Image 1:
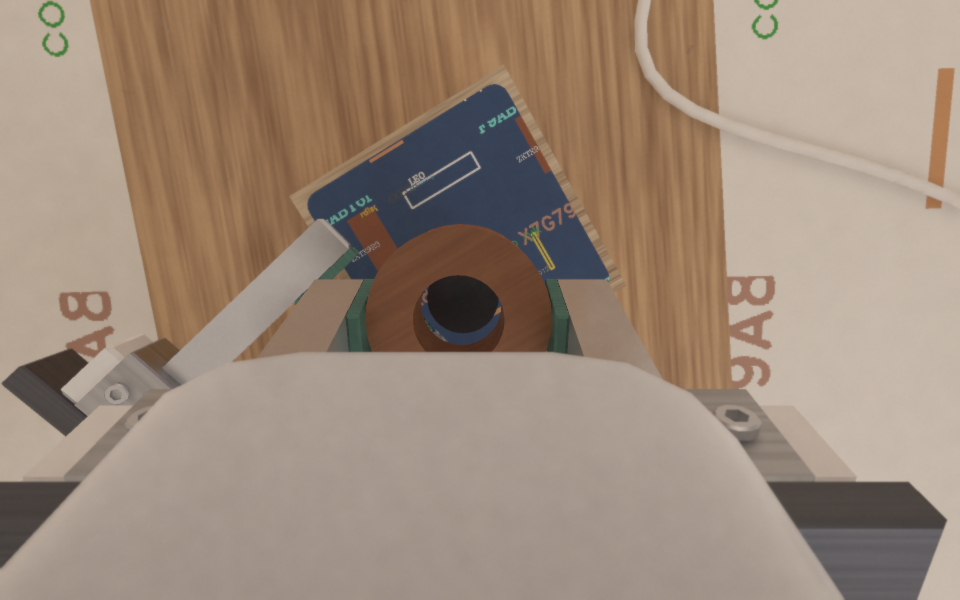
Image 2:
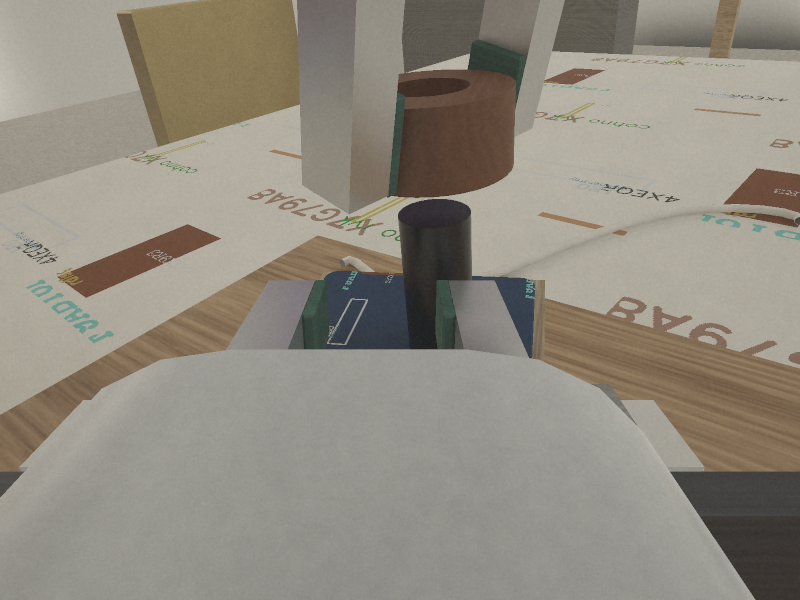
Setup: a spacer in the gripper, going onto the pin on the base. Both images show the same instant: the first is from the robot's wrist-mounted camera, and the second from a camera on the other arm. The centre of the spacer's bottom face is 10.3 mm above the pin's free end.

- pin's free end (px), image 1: (462, 298)
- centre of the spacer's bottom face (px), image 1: (461, 305)
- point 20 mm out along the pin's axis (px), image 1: (459, 314)
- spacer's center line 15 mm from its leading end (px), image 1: (458, 319)
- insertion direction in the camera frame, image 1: [0.00, -0.16, 0.99]
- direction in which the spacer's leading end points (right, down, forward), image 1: [0.00, -0.16, 0.99]
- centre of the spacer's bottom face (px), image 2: (431, 167)
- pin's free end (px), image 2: (434, 212)
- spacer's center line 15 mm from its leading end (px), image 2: (427, 93)
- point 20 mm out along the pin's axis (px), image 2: (429, 121)
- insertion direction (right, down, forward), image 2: [0.08, 0.85, 0.53]
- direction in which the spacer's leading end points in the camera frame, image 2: [0.08, 0.85, 0.53]
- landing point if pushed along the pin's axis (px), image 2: (434, 212)
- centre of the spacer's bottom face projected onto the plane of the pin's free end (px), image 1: (462, 298)
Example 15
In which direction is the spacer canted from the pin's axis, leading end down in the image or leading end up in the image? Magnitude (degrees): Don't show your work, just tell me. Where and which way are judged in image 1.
0.0 degrees
